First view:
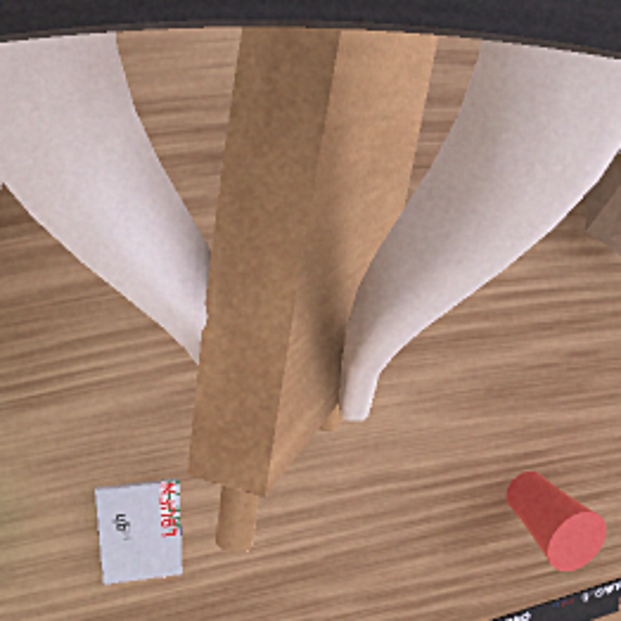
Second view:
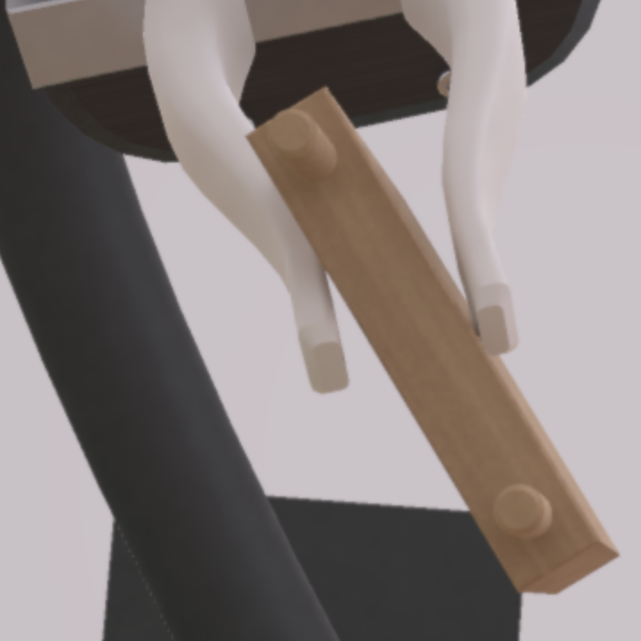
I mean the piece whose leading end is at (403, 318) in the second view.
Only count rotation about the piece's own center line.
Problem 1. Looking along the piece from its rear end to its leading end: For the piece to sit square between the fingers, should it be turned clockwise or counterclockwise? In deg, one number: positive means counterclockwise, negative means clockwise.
18

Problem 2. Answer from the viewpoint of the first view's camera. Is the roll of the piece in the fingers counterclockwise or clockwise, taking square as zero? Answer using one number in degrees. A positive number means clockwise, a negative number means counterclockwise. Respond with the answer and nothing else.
18

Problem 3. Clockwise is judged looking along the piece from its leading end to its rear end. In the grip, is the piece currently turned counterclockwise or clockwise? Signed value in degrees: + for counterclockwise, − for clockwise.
18

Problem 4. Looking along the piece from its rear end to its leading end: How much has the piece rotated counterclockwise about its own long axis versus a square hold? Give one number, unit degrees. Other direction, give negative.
-18
